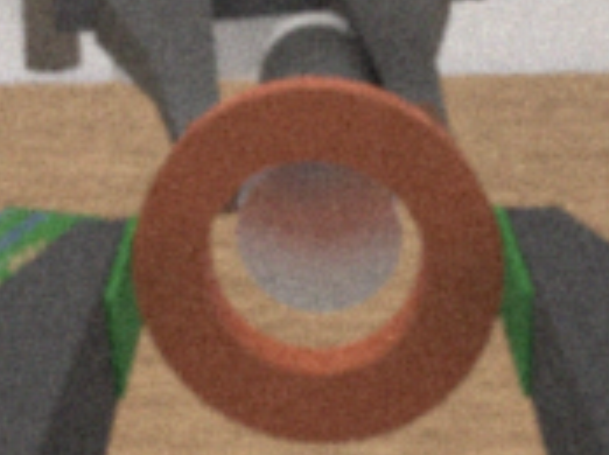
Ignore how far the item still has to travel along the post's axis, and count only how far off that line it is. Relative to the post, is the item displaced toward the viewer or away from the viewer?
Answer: Toward the viewer
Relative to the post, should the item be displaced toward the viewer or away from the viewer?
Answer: Away from the viewer
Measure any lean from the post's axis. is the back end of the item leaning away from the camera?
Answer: no
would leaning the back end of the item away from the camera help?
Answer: yes
